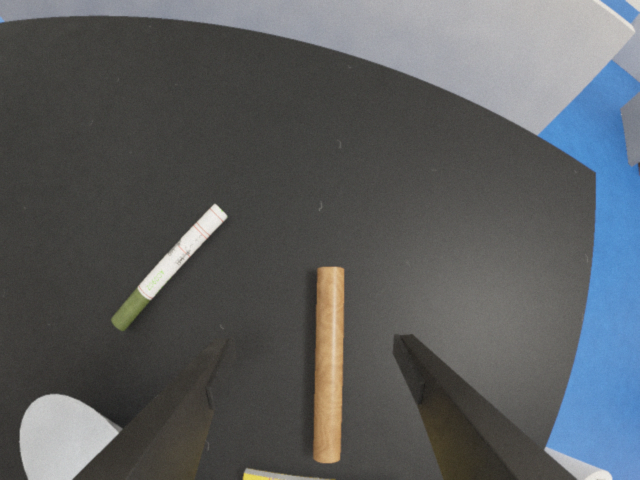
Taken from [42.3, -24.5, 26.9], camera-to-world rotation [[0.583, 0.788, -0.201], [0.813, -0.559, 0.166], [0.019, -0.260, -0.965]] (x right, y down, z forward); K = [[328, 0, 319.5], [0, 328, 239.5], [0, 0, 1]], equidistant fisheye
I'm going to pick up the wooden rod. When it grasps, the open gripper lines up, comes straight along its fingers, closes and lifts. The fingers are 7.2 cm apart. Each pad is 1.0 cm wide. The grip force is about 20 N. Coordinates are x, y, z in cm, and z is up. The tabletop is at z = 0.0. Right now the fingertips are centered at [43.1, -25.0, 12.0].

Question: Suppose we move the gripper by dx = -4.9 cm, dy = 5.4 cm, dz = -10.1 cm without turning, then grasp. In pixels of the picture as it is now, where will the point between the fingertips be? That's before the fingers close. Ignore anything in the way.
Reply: [333, 246]

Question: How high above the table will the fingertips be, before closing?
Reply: 1.8 cm

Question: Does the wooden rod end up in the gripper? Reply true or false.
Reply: false
